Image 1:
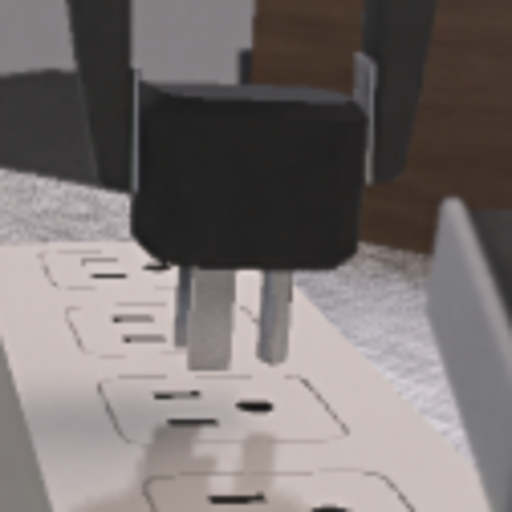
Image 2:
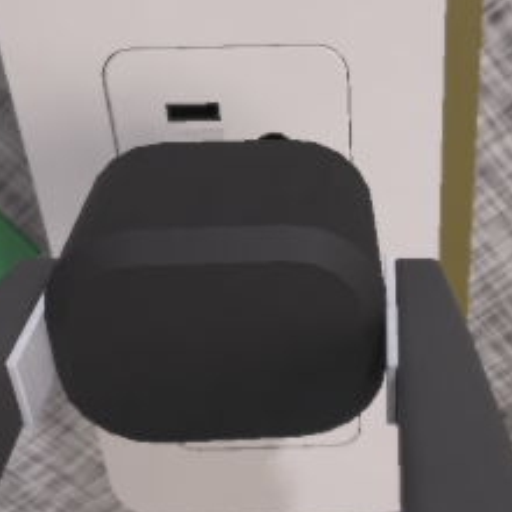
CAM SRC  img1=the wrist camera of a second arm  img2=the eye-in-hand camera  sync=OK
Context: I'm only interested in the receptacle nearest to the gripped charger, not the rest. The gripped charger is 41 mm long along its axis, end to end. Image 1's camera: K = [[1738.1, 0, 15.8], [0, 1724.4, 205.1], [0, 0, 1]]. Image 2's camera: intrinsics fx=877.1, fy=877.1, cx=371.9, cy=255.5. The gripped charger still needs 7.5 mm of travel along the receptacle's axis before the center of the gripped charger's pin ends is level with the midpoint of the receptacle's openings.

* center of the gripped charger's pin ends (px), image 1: (233, 360)
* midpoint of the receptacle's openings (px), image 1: (217, 407)
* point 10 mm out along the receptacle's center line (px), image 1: (219, 345)
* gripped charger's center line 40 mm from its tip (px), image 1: (251, 101)
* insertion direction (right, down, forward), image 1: [-0.01, 0.98, 0.21]
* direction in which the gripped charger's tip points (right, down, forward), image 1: [-0.05, 0.98, 0.17]
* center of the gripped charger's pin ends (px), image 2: (244, 174)
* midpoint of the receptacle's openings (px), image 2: (234, 152)
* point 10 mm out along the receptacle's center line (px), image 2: (226, 184)
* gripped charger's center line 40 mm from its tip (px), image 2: (220, 348)
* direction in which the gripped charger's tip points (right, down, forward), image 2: [-0.07, -0.51, 0.86]
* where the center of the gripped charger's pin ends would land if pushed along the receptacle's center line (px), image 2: (249, 150)
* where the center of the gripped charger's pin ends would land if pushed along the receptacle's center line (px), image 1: (231, 406)
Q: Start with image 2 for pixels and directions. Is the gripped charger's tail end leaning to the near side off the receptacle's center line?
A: yes
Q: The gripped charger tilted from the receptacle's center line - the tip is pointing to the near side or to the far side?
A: far side
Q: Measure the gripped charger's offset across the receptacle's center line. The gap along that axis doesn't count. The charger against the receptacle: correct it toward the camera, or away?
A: away
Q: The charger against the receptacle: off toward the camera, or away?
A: toward the camera
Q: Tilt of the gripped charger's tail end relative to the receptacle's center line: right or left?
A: right
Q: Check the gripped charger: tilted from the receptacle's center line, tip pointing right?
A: no
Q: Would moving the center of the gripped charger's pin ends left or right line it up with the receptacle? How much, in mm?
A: left, 2.1 mm
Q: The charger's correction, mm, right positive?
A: -2.1 mm
